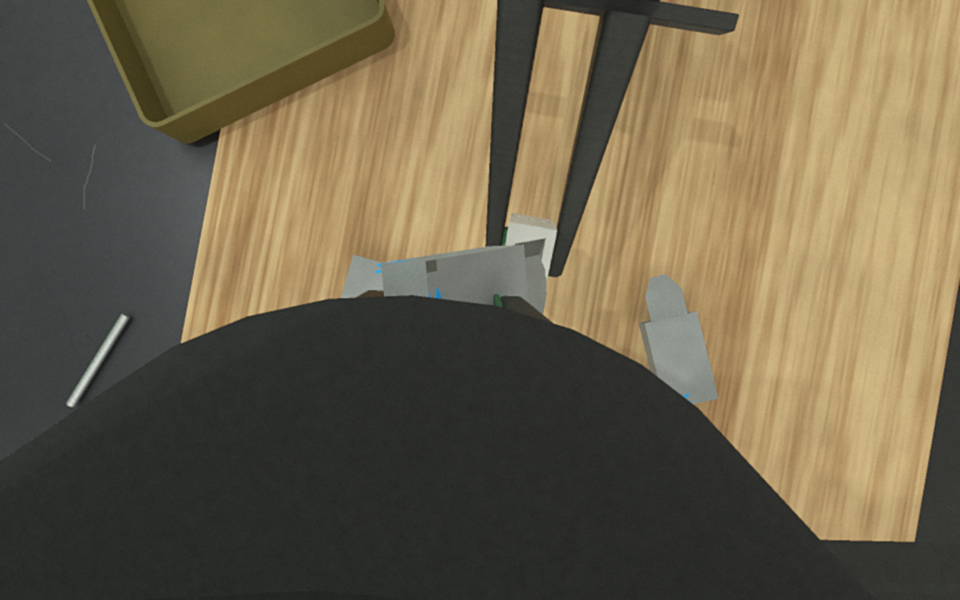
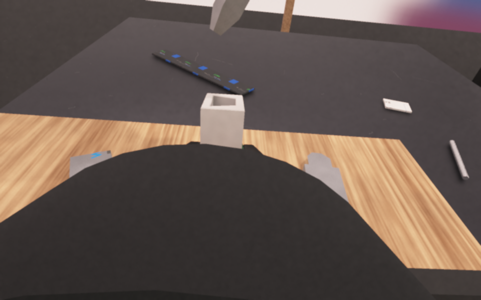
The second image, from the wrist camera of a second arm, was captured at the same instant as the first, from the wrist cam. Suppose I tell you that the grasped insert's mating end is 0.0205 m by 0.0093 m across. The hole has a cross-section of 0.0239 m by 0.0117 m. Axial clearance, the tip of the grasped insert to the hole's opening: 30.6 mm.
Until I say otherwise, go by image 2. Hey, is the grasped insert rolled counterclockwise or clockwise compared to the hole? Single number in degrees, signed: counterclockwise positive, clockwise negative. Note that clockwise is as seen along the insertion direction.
16
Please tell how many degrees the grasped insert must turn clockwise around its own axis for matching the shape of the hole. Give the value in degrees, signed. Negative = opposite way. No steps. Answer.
16
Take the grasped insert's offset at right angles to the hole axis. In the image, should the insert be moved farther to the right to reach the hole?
Yes
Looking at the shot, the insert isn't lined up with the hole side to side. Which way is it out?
Left
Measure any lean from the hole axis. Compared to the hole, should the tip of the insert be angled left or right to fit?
Right.
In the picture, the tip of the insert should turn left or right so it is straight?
right
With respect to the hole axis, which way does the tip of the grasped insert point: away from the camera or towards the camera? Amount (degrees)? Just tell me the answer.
1° towards
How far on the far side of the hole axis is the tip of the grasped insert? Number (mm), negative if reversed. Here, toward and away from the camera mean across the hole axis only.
-0.4
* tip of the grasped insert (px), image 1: (540, 282)
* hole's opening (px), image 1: (525, 264)
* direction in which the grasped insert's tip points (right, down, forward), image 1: [0.53, -0.16, 0.83]
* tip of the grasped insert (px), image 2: (215, 32)
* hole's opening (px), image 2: (223, 100)
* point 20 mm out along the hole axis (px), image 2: (225, 57)
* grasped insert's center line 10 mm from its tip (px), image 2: (226, 10)
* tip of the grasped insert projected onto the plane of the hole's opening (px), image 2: (213, 100)
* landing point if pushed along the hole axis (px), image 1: (538, 265)
